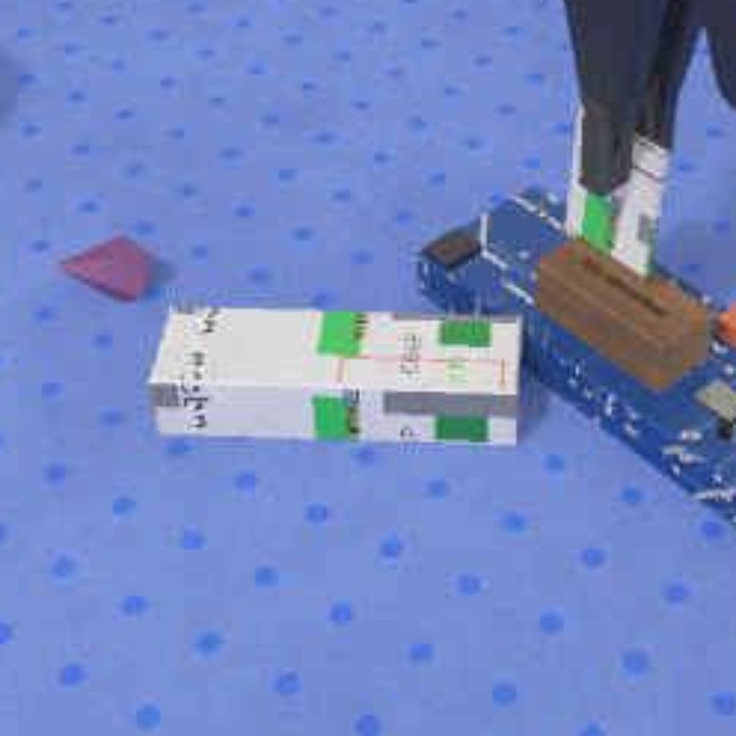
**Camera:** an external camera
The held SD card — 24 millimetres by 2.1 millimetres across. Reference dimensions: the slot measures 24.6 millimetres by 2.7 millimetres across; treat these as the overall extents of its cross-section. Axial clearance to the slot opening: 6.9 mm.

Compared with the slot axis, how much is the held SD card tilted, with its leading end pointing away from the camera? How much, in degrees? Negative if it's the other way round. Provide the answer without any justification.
-3.7
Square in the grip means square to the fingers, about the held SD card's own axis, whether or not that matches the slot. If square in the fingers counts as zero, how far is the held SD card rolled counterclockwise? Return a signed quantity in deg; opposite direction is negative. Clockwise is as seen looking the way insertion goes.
0.2
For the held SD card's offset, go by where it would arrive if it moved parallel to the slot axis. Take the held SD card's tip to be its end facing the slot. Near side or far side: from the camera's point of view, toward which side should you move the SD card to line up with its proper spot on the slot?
Near side
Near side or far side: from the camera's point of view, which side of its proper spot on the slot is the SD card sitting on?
Far side
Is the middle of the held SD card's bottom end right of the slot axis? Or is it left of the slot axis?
Left
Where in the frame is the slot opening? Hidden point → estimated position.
(623, 285)
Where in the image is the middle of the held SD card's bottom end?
(607, 250)
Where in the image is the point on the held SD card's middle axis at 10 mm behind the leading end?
(612, 213)
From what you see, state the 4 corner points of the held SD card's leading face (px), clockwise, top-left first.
(565, 226), (571, 223), (650, 274), (643, 278)
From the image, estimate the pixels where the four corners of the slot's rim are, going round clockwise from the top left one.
(579, 261), (587, 256), (668, 310), (660, 315)
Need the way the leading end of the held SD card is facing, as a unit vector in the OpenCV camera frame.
[-0.06, 0.82, 0.57]
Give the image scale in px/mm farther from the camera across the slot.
3.0
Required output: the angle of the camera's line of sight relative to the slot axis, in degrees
48.4
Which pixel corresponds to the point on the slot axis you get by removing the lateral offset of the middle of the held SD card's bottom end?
(624, 261)
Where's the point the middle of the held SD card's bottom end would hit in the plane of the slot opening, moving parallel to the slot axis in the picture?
(605, 273)
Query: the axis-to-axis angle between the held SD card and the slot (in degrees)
5.0
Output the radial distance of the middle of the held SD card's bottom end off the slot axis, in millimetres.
5.4
